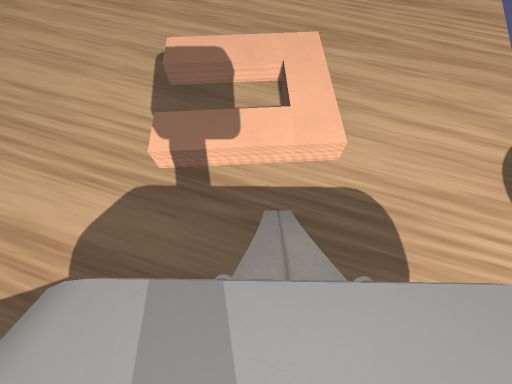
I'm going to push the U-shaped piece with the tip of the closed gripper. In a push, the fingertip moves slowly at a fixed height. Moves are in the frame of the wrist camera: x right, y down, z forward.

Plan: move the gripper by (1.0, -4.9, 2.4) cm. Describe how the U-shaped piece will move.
It slides, and turns counterclockwise by about 10° (seen from above).

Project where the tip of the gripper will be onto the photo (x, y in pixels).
(291, 123)

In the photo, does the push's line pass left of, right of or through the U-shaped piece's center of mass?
Right of it
